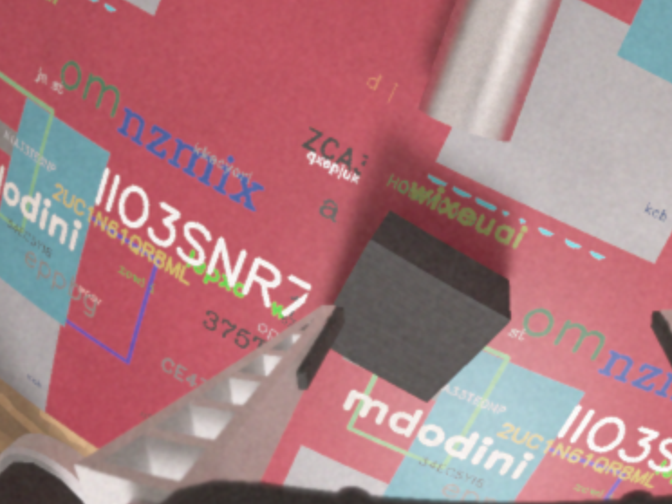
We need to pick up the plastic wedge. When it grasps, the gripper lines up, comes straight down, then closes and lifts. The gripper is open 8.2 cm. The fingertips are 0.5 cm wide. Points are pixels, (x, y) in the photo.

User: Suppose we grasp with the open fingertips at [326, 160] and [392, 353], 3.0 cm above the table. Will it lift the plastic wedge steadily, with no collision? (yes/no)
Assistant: no
